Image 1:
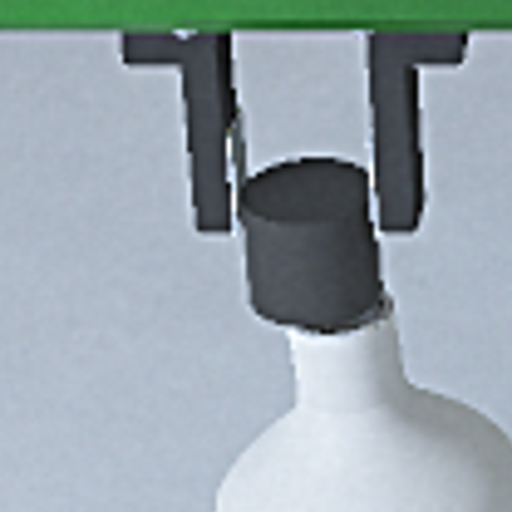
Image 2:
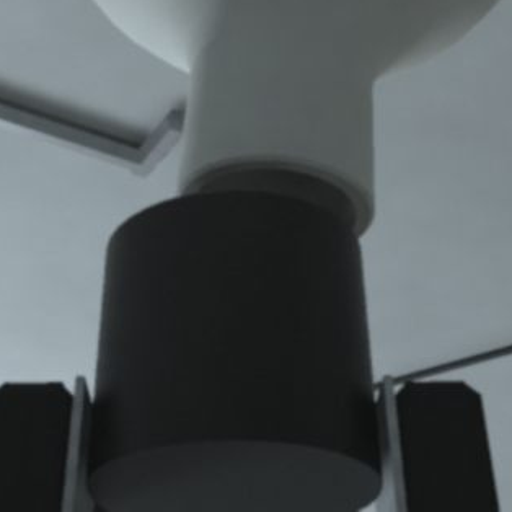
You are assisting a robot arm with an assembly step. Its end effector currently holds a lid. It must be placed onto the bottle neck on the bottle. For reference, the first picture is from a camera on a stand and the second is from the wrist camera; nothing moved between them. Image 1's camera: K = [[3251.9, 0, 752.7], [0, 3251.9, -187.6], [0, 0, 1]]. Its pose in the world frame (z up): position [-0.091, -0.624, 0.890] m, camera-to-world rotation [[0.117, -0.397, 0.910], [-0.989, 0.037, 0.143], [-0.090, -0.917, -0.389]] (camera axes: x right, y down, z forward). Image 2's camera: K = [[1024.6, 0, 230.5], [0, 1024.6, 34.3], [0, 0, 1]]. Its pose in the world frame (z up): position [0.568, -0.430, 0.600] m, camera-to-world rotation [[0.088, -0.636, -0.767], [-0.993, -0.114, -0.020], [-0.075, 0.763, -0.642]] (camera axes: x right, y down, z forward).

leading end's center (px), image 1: (316, 293)
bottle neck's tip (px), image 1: (339, 310)
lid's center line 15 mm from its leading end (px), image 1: (311, 229)
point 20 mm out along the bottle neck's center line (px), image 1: (326, 226)
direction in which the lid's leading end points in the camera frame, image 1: [0.01, 0.92, 0.39]
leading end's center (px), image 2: (233, 255)
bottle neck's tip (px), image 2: (273, 213)
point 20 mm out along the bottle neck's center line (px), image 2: (264, 392)
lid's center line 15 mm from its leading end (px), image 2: (234, 393)
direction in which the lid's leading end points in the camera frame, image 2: [0.00, -0.76, 0.65]
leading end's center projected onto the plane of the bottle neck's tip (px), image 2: (237, 215)
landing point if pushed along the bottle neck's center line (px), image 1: (319, 314)

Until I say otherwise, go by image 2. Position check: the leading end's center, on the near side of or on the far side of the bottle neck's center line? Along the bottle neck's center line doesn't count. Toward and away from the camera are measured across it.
far side

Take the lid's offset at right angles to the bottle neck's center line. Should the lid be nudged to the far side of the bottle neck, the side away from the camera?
No

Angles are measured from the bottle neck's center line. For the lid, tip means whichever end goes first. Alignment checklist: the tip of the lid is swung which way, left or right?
left

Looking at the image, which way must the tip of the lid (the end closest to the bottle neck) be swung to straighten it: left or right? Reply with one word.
right

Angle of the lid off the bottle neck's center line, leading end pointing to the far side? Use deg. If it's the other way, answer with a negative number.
0.3

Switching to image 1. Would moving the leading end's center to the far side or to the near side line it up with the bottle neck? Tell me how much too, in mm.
far side, 0.1 mm

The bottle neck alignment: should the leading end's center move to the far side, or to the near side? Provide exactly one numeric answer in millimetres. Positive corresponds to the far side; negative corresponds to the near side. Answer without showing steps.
0.1

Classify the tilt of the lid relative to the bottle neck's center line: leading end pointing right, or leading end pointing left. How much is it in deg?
left, 4.3°

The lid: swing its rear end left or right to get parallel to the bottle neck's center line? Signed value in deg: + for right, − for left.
-4.3
